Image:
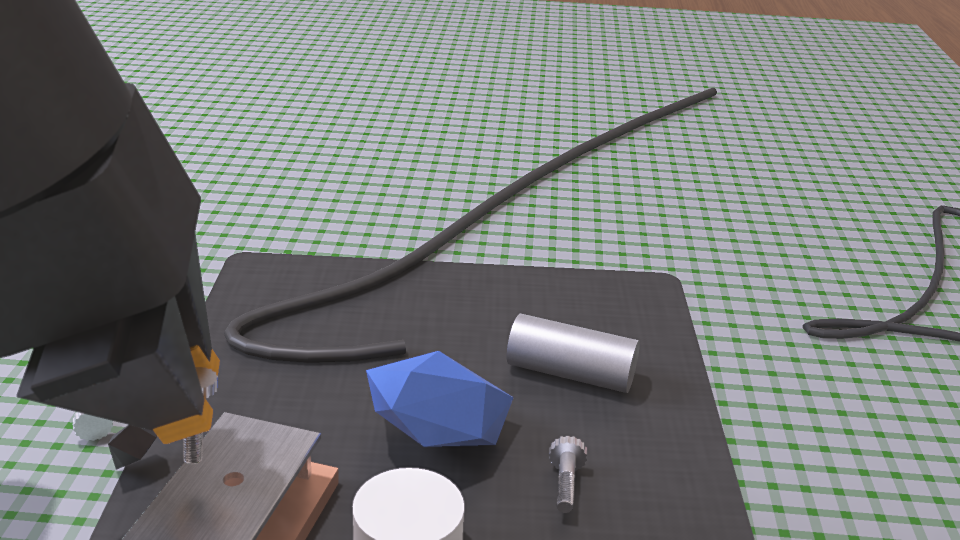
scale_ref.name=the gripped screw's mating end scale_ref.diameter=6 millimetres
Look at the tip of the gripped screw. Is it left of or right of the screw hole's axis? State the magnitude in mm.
12.1 mm left
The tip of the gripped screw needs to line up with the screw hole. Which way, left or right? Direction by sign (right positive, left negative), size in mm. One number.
+12.1
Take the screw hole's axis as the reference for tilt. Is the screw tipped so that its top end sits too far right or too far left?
right
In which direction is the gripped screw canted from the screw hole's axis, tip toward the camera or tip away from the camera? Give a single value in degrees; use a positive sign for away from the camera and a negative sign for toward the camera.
-5
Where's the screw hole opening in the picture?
(233, 479)
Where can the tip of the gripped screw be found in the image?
(192, 459)
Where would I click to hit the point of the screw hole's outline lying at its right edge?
(244, 477)
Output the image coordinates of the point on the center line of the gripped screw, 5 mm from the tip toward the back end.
(193, 446)
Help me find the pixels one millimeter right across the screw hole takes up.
3.1
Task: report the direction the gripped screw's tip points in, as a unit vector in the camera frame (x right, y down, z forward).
[-0.13, 0.91, 0.40]
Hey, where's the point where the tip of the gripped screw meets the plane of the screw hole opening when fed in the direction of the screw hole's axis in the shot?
(195, 481)
